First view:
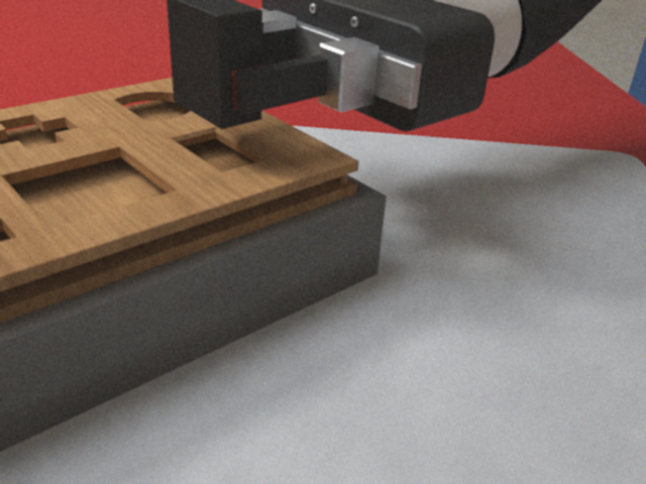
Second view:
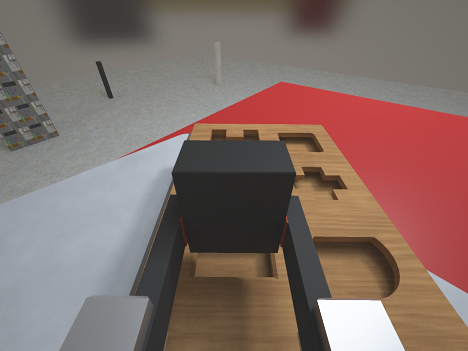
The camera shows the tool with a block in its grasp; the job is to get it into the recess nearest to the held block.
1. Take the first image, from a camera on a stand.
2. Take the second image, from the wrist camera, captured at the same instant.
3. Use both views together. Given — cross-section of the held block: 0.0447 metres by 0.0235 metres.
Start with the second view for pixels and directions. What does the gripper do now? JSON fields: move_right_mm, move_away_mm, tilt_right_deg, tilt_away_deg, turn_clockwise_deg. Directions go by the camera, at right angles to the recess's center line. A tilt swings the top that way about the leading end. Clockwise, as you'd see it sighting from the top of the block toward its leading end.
{"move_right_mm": -0.1, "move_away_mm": -0.5, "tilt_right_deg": 0, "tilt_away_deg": 0, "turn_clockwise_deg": 0}
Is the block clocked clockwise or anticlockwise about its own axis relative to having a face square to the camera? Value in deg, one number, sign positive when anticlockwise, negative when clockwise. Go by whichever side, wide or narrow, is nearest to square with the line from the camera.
-0.5
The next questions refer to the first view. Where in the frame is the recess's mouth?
[218, 147]
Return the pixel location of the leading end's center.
[216, 110]
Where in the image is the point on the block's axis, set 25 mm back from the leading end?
[215, 61]
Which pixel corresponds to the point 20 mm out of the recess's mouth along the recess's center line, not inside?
[217, 111]
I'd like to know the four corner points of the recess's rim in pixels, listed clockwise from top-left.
[175, 138], [215, 128], [264, 157], [222, 170]
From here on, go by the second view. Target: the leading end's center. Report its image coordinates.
[234, 234]
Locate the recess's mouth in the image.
[233, 254]
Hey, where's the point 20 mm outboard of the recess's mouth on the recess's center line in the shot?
[233, 235]
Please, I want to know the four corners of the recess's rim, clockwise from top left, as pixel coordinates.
[198, 237], [269, 237], [274, 275], [192, 274]
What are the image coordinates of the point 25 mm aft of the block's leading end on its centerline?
[234, 202]
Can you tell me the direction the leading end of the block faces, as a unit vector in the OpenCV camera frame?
[0.00, 0.78, 0.62]
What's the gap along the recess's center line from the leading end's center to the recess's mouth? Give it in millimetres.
20.4 mm
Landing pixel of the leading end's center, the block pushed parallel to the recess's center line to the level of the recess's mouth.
[233, 254]
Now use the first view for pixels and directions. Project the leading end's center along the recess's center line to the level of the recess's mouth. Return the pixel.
[218, 148]
